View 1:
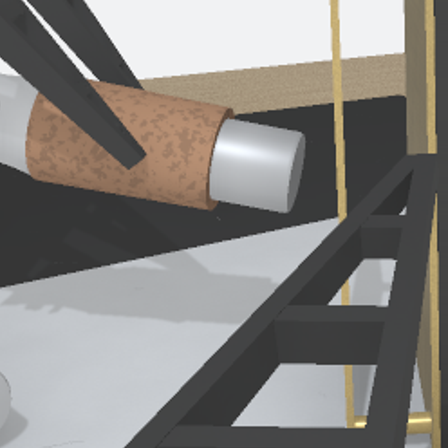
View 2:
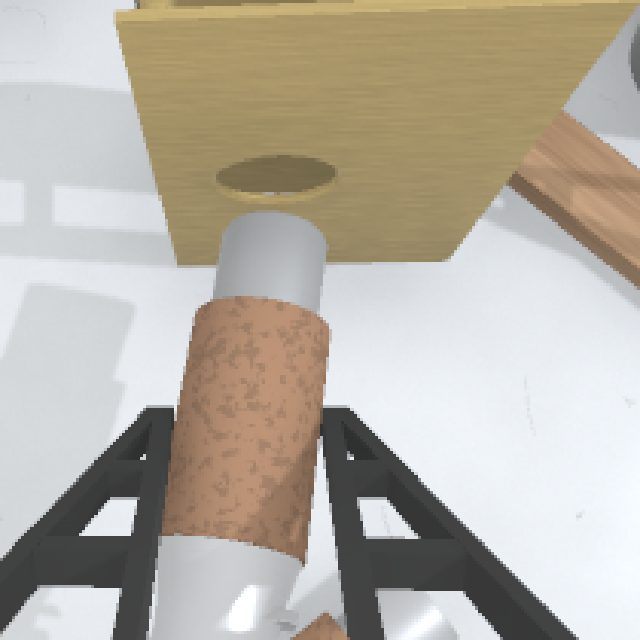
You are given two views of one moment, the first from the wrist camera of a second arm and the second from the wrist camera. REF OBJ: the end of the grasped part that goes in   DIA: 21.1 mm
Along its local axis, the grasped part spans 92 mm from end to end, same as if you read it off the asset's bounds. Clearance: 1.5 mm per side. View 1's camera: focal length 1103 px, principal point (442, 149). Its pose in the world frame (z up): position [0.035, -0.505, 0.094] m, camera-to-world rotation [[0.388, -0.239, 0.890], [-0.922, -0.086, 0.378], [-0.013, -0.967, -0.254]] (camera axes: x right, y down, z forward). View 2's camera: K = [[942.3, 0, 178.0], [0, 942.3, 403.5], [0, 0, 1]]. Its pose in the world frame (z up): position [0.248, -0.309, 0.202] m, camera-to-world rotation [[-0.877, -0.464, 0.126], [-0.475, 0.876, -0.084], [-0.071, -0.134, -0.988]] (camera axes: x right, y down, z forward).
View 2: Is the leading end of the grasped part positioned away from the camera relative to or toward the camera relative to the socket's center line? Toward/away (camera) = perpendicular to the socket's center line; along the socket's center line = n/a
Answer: away
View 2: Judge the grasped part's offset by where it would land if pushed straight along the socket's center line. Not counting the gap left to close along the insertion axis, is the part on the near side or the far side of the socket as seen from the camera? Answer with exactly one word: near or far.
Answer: far
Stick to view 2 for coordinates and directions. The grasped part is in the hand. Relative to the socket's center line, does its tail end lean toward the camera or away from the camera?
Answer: toward
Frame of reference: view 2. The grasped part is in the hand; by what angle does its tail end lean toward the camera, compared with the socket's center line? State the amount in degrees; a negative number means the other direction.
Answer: 11
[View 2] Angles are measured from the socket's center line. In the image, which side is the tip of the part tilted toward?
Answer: Right
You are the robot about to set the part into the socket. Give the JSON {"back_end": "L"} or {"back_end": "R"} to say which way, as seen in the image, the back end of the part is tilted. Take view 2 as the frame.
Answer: {"back_end": "L"}
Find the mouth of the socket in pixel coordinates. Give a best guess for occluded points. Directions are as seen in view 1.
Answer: (336, 157)
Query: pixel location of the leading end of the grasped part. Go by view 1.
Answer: (296, 173)
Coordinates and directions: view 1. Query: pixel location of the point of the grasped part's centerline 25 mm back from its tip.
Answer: (200, 155)
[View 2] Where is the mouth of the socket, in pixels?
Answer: (276, 181)
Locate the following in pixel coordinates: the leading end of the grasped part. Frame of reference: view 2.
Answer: (275, 237)
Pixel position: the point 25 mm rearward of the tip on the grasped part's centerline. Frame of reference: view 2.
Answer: (258, 351)
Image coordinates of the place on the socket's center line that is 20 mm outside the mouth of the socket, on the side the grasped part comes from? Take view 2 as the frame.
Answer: (278, 278)
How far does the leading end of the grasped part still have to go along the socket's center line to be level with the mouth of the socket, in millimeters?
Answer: 10.5 mm
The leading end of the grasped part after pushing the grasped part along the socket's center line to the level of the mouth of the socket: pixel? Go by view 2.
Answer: (274, 188)
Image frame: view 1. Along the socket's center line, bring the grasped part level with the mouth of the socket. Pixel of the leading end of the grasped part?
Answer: (337, 171)
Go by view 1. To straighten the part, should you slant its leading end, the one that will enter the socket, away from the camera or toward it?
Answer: away
